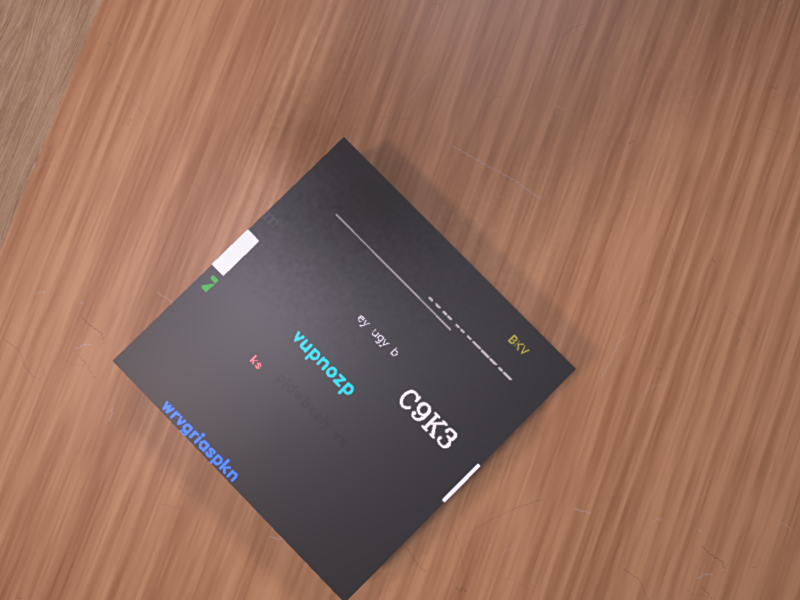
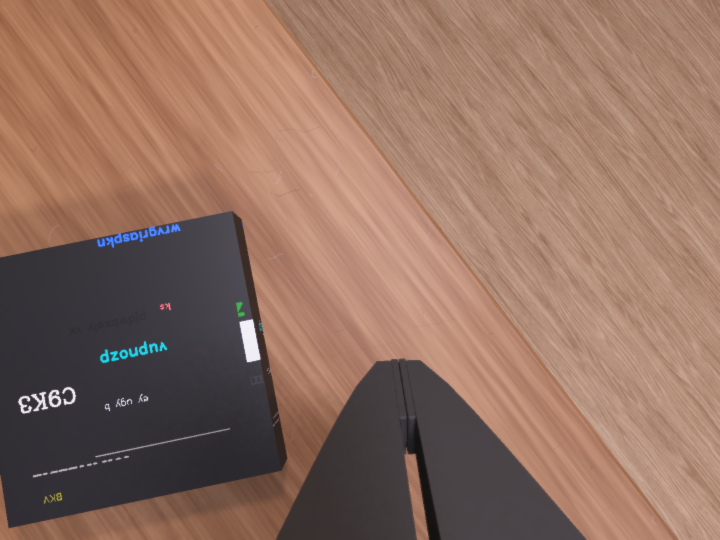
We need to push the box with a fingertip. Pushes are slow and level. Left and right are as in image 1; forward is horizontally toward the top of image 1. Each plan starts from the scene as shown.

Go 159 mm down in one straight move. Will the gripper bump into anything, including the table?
Yes.

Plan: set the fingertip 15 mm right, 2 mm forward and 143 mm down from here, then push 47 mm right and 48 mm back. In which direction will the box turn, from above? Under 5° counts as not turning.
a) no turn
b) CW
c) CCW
b

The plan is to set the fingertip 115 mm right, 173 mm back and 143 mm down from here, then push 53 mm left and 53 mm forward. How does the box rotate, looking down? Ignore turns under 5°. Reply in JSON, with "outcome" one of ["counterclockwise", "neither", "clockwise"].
{"outcome": "clockwise"}

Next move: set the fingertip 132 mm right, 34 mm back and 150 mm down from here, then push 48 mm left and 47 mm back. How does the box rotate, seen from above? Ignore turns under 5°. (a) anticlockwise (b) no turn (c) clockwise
b

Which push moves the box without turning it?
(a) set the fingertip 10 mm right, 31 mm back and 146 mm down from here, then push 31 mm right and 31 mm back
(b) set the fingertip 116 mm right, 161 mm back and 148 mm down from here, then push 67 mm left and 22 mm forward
(a)

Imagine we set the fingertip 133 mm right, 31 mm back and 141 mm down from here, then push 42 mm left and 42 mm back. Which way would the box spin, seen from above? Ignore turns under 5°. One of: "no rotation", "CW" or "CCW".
no rotation

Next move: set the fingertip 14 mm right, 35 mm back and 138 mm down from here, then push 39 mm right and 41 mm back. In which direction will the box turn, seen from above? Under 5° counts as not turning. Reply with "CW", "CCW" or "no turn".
no turn

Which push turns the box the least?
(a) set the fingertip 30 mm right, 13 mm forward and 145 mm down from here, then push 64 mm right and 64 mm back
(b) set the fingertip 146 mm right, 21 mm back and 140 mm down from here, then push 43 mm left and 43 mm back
(b)
